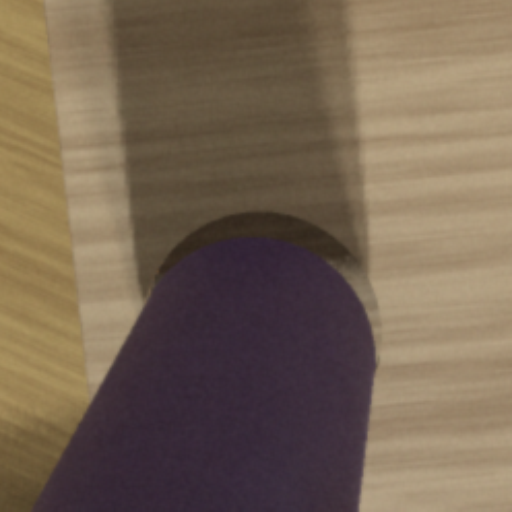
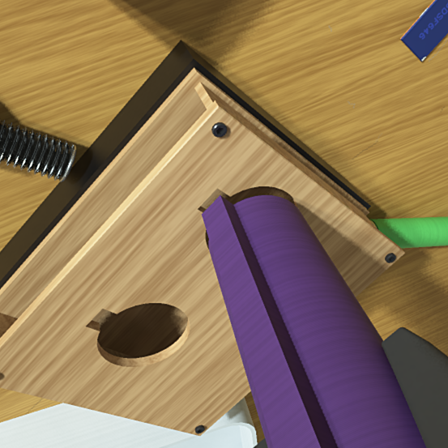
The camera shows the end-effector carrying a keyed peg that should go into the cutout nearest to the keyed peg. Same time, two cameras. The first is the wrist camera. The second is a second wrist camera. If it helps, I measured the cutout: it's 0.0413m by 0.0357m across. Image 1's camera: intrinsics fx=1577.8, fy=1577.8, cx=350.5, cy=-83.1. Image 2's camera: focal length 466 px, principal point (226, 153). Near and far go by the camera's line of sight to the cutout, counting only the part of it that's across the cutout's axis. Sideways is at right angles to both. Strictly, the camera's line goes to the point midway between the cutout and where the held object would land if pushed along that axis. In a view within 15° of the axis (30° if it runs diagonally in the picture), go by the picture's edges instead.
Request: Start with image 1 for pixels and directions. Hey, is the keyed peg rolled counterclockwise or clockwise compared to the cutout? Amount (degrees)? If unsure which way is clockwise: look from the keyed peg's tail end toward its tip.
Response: clockwise, 1°

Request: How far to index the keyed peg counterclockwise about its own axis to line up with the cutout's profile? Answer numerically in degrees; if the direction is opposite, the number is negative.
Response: 1

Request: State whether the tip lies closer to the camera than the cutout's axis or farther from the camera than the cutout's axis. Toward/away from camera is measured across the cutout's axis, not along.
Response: farther

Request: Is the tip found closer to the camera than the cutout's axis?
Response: no

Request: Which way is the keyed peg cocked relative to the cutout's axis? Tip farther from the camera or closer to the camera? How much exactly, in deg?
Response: closer, 5°

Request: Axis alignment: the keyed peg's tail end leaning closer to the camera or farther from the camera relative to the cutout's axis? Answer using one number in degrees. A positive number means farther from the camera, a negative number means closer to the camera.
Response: 5

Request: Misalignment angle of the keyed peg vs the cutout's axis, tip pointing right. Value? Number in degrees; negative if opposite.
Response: -2

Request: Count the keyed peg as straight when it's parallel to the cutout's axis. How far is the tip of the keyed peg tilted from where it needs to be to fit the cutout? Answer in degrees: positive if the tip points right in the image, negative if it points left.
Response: -2°
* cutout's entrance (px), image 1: (261, 332)
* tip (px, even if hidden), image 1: (255, 351)
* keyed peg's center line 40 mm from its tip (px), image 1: (215, 476)
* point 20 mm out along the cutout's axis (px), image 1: (243, 372)
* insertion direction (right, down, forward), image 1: [0.06, -0.01, 1.00]
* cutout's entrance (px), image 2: (253, 227)
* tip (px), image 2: (256, 235)
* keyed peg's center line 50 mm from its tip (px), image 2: (311, 353)
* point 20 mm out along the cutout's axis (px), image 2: (273, 266)
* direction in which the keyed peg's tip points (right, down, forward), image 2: [-0.22, -0.45, 0.87]
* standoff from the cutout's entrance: 5.6 mm
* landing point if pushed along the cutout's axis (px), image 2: (251, 225)
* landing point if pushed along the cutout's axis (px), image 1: (260, 340)
